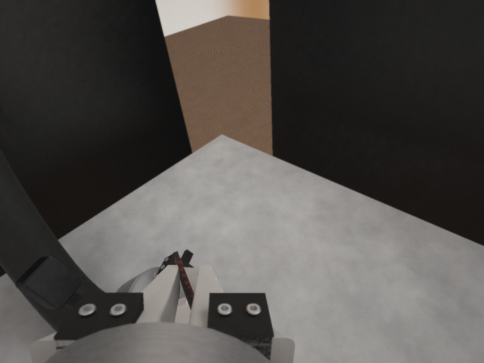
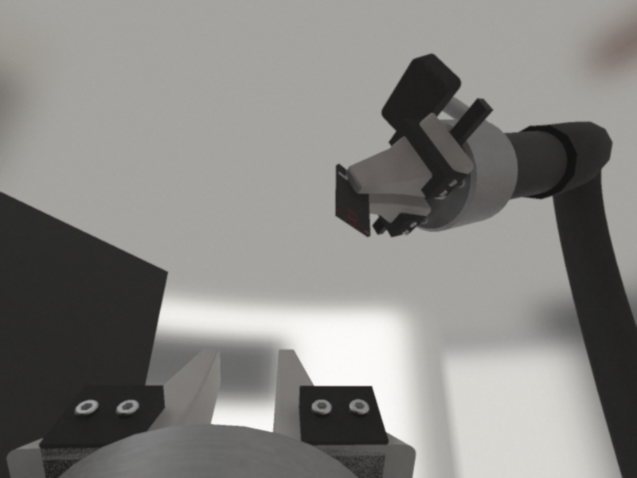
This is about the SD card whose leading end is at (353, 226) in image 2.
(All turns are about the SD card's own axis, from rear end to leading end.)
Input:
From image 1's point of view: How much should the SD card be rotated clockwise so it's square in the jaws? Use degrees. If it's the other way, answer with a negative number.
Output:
25
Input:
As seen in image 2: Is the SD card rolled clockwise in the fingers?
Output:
Yes
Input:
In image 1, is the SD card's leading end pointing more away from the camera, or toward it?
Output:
Away
